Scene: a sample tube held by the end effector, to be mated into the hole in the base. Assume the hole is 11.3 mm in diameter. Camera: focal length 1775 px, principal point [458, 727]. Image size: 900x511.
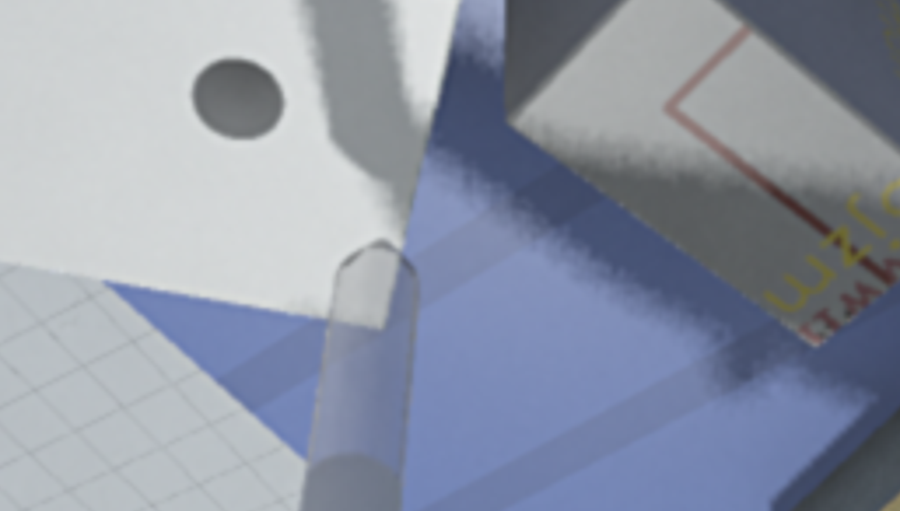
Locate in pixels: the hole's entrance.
[238, 99]
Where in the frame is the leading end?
[381, 247]
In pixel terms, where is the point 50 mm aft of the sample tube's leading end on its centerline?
[353, 489]
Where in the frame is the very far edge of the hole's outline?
[235, 140]
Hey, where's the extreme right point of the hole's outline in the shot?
[284, 106]
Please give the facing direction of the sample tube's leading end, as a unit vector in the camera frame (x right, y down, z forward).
[0.03, -0.70, 0.72]
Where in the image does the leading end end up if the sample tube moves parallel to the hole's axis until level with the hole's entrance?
[384, 204]
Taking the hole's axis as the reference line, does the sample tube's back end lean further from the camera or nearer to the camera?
nearer
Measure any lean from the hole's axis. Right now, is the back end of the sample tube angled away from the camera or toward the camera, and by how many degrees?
Toward the camera, 8 degrees
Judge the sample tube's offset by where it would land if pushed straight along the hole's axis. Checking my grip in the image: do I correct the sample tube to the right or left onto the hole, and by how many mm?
Left, 19 mm
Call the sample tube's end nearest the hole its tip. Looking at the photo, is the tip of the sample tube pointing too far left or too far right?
It's pointing too far right.
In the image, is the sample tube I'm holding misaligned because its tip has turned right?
Yes
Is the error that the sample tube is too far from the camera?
Yes
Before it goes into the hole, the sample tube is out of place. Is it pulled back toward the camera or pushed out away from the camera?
Pushed out
